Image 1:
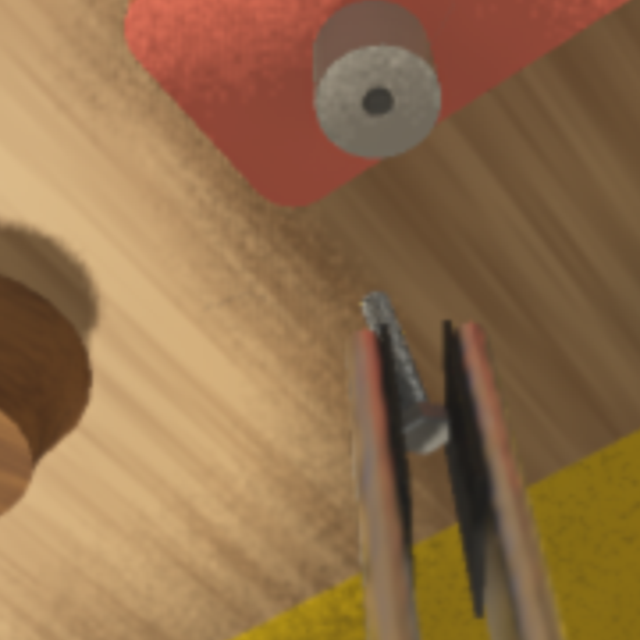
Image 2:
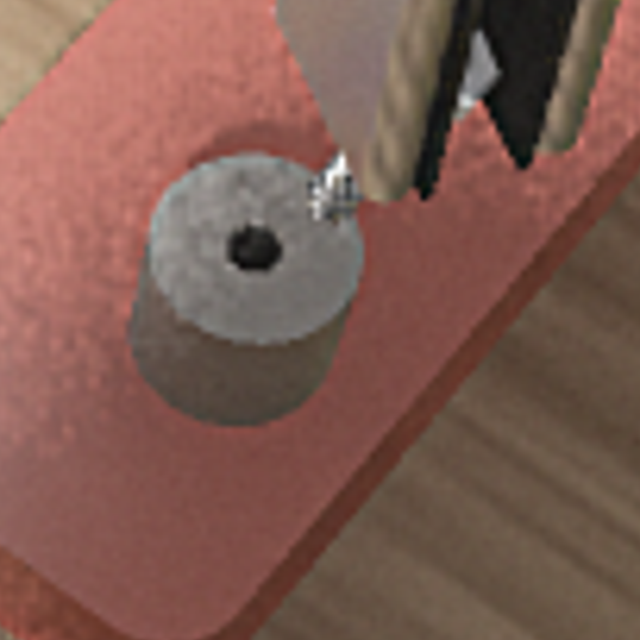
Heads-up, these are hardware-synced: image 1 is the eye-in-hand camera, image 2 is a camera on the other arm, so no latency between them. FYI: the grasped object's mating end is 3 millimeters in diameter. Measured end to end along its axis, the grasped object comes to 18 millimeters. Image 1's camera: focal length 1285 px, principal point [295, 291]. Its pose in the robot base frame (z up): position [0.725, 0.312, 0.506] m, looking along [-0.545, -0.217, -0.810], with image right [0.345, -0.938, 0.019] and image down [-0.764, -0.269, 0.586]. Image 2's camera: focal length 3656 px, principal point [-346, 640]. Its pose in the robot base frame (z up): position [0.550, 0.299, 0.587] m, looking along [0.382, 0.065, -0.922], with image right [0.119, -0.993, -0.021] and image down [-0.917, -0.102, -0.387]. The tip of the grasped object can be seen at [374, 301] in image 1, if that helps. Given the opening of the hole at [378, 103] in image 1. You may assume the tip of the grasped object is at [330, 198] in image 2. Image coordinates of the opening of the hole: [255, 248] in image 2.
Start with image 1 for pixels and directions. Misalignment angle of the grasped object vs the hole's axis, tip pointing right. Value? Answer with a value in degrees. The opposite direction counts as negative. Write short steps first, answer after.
Tip at [374, 301]
10 mm back along its center line: [402, 374]
If it were straight, that would be at [382, 365]
The difference has a component of 18.2 px right
At about 10.77 px/mm, that's 18.2 / 10.77 = 1.7 mm
Its back end leans asin(1.7 / 10) = 10° that way, so its tip points left
Final answer: -10
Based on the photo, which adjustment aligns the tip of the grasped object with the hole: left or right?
right
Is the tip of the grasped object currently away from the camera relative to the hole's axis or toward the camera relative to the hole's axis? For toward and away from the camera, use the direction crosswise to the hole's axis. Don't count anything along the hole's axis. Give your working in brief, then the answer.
Image 1: tip at [374, 301], hole at [378, 103]
Image 2: tip at [330, 198], hole at [255, 248]
Let g be the gap along the axis, d the offset away from image 1's camera, and s the offset to the right in image 1
s ≈ -3.1 mm
In image 1 it looks 19.1 mm out along the axis: 0.47 g + 0.88 d + 0.02 s = 19.1
In image 2 it looks 3.7 mm out along the axis: 0.5 g - 0.68 d + 0.54 s = 3.7
Solving: g = 23.4 mm, d = 9.3 mm
Final answer: away
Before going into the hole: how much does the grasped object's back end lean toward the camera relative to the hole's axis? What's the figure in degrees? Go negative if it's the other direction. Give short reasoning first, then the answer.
If it were straight, the grasped object would be seen about 37° from end-on
It's seen about 47° from end-on
Its back end leans 47 - 37 = 10° away from the camera, so its tip points toward the camera
Final answer: -10
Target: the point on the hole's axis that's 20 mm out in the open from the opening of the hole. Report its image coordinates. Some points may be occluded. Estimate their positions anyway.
[393, 200]
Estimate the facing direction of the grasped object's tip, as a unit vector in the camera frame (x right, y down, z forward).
[-0.21, -0.68, 0.71]
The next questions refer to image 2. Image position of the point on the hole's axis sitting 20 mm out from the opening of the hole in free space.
[299, 83]
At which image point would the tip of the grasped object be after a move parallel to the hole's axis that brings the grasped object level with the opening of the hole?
[274, 383]
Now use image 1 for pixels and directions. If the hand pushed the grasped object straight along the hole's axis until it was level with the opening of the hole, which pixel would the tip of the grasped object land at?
[360, 179]
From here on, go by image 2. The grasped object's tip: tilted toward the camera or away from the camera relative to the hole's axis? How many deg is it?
Hard to tell from this view: probably between 11° toward and 21° away. A closer look or another angle would help.
